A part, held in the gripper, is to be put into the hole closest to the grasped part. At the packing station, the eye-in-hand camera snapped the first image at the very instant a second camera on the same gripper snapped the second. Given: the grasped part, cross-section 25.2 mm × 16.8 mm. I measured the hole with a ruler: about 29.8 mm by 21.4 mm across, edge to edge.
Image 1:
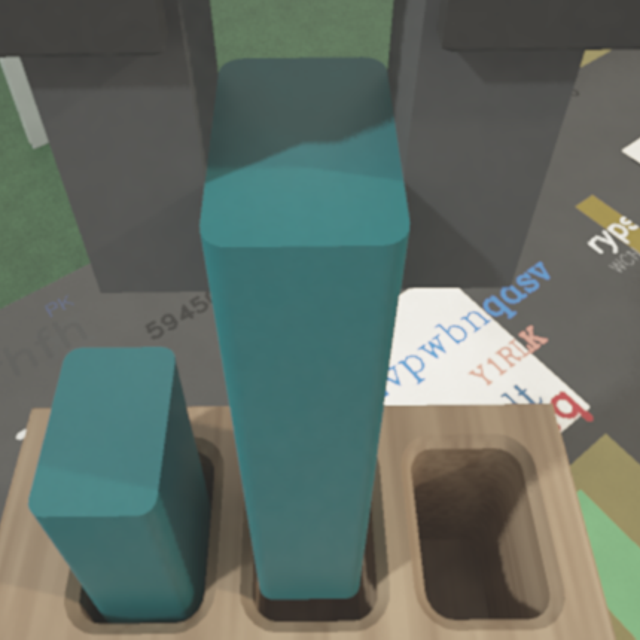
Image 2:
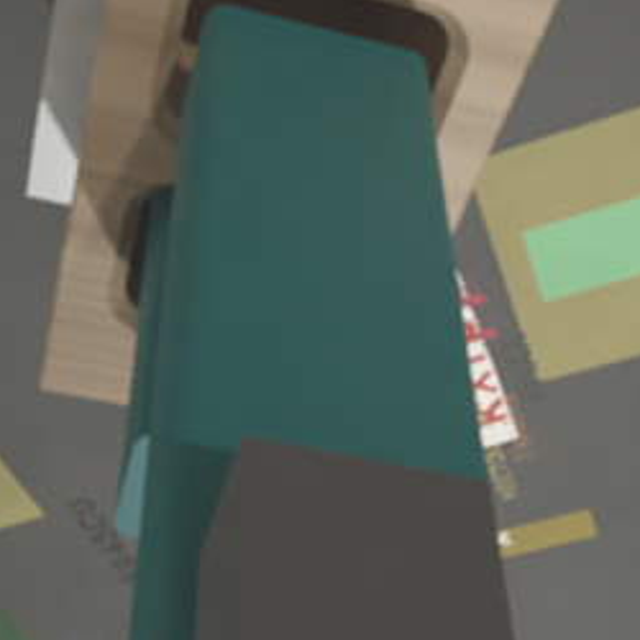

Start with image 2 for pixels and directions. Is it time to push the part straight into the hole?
Yes. It's lined up and straight, so guide it straight in.
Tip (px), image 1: (308, 520)
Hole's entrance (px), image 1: (313, 525)
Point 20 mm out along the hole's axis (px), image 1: (314, 478)
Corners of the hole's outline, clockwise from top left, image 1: (257, 445), (367, 444), (380, 617), (250, 619)
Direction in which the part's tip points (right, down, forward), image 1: [0.01, 0.70, 0.71]
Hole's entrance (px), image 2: (306, 82)
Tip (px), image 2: (301, 95)
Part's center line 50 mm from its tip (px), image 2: (307, 406)
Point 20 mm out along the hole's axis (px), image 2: (310, 184)
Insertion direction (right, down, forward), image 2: [0.00, -0.72, 0.70]
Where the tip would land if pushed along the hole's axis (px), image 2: (301, 89)
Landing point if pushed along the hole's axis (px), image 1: (308, 523)
